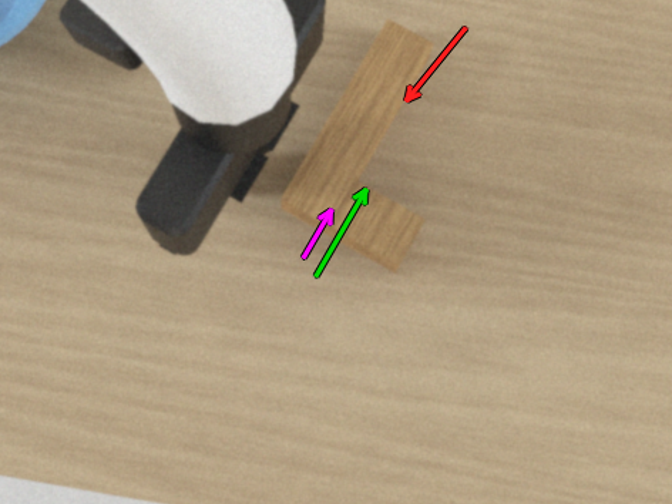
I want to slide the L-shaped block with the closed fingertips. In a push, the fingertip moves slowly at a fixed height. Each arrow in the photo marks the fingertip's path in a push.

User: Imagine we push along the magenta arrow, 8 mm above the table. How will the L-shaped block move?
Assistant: It slides along with almost no turn.

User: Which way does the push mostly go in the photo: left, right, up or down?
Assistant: up
